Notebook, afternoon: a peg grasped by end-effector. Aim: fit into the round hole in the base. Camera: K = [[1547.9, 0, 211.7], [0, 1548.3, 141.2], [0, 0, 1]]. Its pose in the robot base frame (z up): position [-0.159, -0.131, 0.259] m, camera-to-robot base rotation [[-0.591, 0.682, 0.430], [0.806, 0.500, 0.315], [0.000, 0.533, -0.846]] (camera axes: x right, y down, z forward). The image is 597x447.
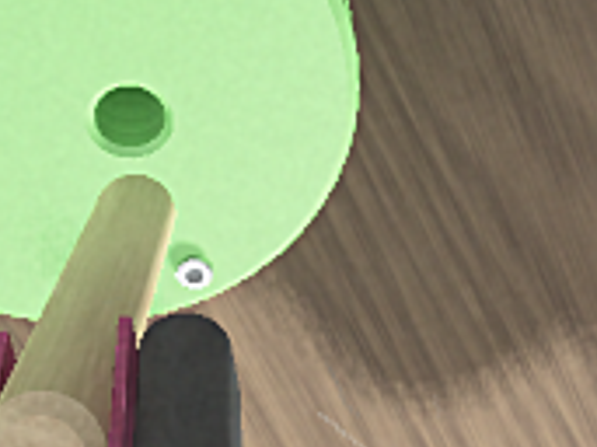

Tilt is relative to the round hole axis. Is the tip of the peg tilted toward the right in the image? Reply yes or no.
yes
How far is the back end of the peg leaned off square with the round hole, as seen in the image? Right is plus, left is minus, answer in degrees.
-5°
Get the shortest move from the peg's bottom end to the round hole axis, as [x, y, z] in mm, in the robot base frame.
[4.1, -0.1, 0.0]
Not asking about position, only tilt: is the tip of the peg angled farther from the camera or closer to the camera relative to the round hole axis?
farther
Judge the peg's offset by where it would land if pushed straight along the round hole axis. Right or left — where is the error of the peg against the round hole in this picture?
Right
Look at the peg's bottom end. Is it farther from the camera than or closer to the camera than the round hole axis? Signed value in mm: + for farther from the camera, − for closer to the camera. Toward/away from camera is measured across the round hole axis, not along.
-3.4
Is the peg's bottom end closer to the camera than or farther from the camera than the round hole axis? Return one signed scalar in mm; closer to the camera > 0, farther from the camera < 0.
3.4
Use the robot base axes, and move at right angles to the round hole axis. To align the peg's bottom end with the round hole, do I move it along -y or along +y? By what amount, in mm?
-y, 0.1 mm
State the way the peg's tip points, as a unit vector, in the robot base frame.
[0.24, 0.24, -0.94]
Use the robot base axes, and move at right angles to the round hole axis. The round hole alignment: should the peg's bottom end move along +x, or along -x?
+x
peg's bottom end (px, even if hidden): (136,209)
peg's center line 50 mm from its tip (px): (90,328)
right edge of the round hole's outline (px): (165,123)
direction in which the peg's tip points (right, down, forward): [0.05, -0.22, 0.97]
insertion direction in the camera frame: [0.00, -0.53, 0.85]
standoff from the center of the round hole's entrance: 29.6 mm
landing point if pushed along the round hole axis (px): (144,103)
